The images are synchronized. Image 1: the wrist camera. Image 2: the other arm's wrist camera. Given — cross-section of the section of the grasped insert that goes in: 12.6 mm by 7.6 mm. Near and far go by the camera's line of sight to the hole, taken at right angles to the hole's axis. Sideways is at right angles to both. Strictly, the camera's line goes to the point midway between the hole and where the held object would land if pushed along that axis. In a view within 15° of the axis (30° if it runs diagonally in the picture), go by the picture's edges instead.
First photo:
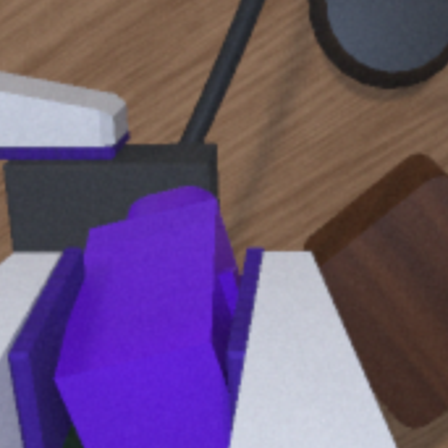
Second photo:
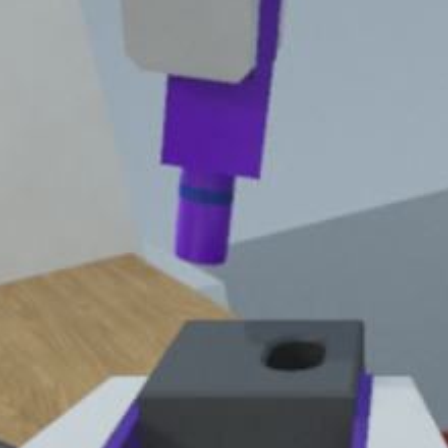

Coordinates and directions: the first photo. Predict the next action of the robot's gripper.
Tilt the grasped insert's tail end 8° left and 8° to the near side, pivoting on its tip. Roll it 13° clockwise, as seen from its tail end. Move the grasped insert 2.6 mm left and 18.2 mm to the far side. Then slide it straight in.

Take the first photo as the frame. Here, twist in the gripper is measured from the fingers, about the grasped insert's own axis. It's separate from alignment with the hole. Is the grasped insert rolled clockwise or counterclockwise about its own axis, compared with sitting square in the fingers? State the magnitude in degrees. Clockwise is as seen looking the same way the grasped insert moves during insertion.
12° counterclockwise
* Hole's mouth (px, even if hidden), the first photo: (114,293)
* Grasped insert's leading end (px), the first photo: (174,214)
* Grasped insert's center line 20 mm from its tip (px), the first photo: (166,285)
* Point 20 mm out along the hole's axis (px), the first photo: (90,341)
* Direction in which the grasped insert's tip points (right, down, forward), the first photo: [-0.11, -0.53, 0.84]
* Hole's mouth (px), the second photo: (295,352)
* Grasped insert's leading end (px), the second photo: (199,254)
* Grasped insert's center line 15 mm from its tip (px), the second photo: (210,150)
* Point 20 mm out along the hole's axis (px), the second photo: (287,211)
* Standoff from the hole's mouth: 11.3 mm
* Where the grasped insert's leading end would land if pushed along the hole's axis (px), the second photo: (207,326)
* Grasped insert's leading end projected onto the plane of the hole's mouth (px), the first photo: (183,195)

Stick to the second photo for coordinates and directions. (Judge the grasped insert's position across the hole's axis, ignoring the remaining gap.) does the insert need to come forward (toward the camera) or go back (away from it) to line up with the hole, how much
forward, 13.5 mm
